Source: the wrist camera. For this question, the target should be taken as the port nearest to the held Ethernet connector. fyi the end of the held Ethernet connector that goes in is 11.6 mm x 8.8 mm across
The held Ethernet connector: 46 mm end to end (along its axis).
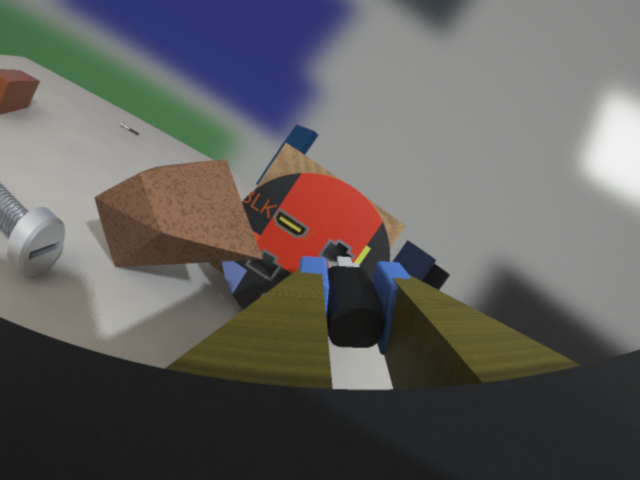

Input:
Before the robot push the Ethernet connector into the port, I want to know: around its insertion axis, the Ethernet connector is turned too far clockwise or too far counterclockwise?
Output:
Too far counterclockwise
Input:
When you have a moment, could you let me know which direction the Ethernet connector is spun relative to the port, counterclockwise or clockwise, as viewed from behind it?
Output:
Counterclockwise
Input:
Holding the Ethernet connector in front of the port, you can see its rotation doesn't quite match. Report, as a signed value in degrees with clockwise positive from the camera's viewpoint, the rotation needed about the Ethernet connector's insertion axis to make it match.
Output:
+30.0 degrees
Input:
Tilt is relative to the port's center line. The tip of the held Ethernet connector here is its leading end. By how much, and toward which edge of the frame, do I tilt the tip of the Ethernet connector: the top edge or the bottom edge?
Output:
3.5° toward the bottom edge
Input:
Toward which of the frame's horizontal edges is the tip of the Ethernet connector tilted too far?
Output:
Toward the top edge
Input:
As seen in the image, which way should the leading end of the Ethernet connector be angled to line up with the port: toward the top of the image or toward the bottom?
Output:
bottom
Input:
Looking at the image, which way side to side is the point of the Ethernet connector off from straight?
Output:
Right
